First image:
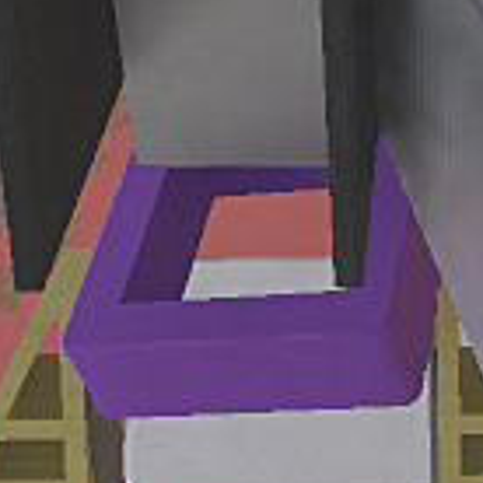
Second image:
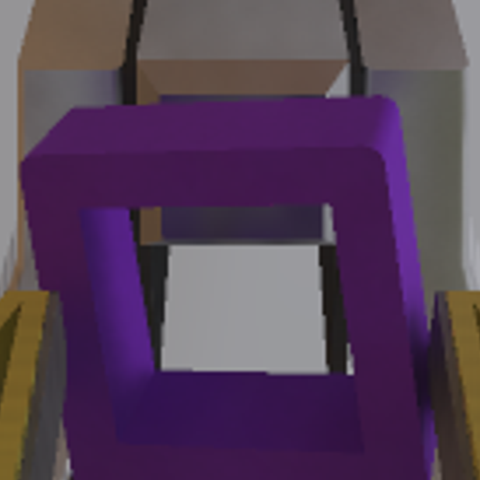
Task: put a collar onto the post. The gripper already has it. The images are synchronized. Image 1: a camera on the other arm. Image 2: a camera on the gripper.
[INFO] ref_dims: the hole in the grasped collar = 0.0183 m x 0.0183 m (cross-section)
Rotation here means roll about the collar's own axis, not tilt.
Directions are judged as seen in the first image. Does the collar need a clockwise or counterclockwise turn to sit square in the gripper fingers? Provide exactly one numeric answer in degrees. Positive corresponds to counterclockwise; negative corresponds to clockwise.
+8
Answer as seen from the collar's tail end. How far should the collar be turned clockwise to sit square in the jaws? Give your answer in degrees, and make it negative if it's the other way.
+8
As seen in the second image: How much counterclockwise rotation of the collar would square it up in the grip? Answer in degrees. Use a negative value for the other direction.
-8
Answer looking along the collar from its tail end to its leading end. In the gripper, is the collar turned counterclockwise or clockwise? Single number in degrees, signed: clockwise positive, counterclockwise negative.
-8
